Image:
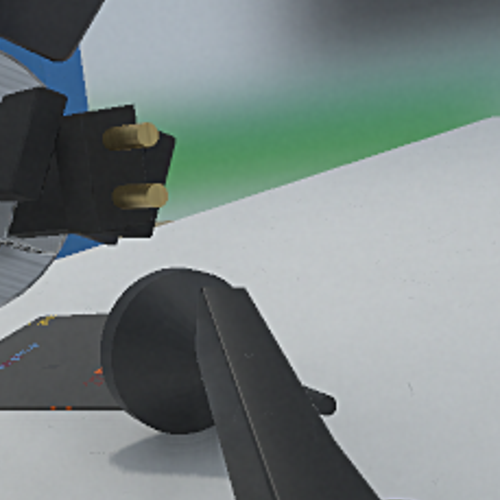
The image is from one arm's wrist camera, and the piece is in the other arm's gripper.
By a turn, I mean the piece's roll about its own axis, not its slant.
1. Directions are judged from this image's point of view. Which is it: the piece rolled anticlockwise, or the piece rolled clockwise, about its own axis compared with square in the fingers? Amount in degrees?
27° anticlockwise
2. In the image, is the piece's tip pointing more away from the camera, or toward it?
toward
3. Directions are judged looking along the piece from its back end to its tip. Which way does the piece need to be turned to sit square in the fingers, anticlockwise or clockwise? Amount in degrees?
27° anticlockwise
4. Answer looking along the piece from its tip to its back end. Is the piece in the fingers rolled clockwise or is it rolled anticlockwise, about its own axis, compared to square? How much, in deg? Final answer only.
27° anticlockwise
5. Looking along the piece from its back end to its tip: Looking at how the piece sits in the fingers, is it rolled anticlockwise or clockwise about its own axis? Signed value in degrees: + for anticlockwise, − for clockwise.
-27
